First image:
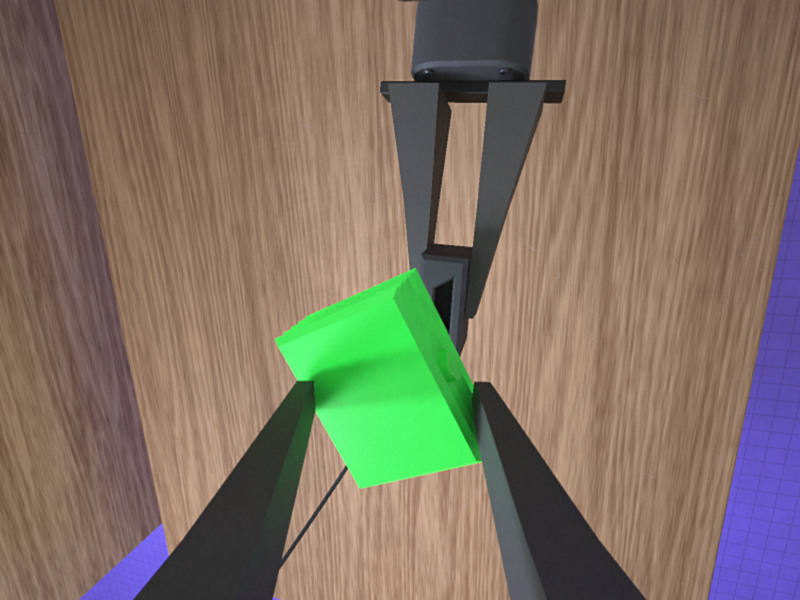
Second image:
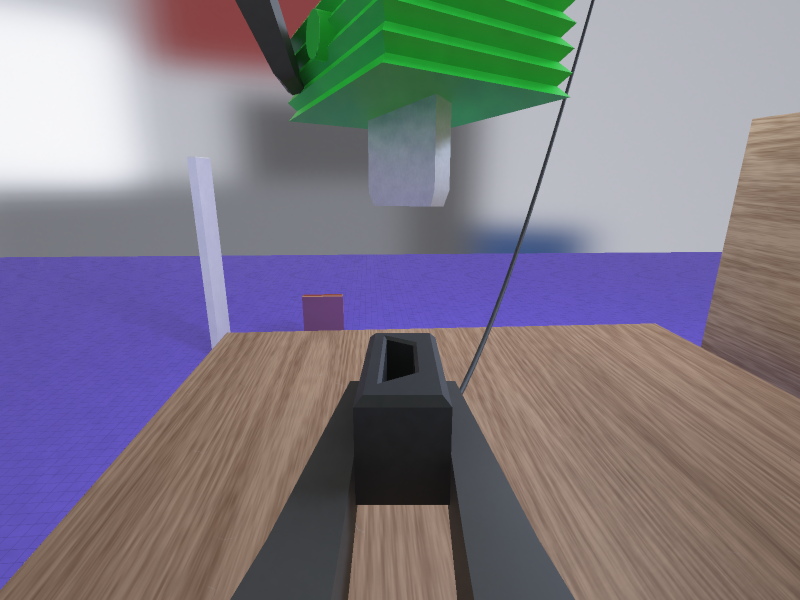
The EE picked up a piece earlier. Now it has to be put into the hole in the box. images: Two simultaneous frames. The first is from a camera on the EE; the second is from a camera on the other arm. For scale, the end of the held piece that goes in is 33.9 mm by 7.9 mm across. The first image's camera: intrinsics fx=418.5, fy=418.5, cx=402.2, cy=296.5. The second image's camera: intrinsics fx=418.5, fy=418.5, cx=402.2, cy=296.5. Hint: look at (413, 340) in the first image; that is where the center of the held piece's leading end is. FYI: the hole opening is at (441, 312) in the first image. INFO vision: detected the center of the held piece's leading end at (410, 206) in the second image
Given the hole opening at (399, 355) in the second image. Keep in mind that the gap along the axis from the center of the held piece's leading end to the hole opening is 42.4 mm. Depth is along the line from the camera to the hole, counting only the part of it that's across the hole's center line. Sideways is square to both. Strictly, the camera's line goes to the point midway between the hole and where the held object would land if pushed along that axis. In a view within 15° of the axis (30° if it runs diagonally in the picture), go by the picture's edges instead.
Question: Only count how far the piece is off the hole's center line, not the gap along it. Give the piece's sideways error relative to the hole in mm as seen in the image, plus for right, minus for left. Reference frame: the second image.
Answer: +3.0 mm
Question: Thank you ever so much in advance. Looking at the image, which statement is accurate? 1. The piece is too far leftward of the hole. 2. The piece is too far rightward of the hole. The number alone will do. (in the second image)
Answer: 2
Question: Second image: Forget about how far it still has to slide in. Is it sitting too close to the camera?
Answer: Yes
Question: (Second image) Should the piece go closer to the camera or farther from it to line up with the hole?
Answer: Farther
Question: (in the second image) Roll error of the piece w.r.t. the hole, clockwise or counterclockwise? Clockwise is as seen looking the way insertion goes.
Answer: Counterclockwise
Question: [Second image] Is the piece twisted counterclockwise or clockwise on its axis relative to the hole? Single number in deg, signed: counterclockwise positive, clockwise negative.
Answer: 30
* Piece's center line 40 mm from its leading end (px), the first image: (379, 394)
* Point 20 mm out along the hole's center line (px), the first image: (432, 328)
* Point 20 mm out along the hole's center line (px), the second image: (399, 288)
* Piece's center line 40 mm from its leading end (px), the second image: (411, 34)
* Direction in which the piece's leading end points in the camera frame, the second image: [0.00, 0.98, 0.22]
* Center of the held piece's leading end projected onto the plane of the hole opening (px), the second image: (409, 360)
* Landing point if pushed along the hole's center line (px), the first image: (436, 305)
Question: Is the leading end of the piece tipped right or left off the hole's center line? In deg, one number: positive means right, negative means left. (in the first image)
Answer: 0
